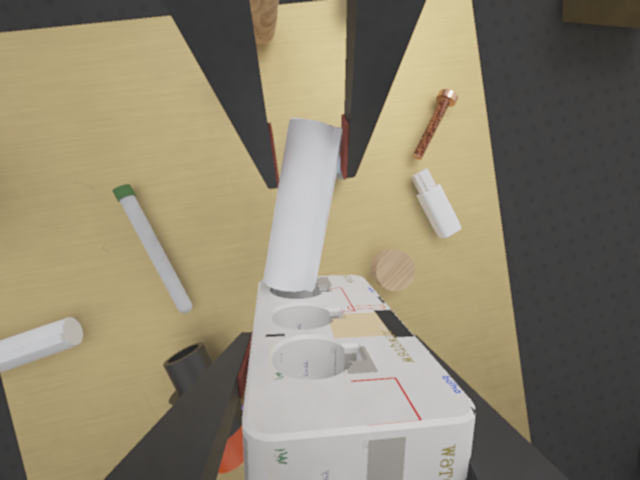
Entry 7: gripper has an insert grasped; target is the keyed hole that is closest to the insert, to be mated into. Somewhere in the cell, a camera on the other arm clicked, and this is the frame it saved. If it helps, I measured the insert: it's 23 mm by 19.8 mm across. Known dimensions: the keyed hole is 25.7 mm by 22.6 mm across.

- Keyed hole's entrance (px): (297, 289)
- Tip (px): (285, 284)
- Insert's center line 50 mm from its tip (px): (304, 172)
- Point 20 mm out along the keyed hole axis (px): (297, 245)
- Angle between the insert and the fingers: 39.9°
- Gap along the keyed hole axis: 2.3 mm
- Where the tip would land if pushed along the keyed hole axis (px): (285, 288)
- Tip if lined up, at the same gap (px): (297, 284)
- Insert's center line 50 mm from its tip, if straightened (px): (284, 170)
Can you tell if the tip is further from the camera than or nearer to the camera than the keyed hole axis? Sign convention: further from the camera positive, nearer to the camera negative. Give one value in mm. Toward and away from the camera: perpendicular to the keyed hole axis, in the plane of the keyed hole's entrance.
0.6
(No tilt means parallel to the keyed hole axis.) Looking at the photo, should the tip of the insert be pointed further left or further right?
It should be pointed further right.
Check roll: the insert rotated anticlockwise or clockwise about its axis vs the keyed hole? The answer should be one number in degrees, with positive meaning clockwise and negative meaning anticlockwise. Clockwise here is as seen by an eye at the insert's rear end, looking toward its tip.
21.8
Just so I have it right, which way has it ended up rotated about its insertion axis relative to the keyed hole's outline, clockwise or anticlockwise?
Clockwise
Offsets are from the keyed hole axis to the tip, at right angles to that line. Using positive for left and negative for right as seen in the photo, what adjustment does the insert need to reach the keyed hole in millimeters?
-5.3 mm
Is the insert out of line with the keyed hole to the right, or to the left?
left
